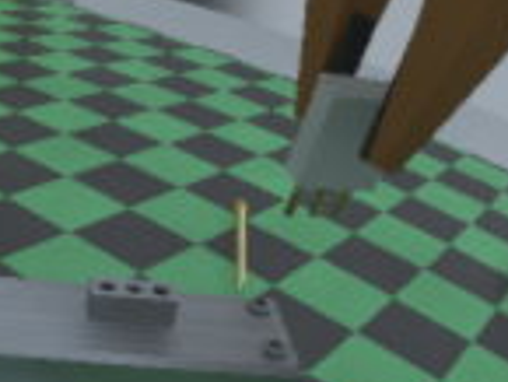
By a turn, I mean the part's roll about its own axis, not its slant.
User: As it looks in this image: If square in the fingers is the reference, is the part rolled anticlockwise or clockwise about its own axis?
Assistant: Clockwise
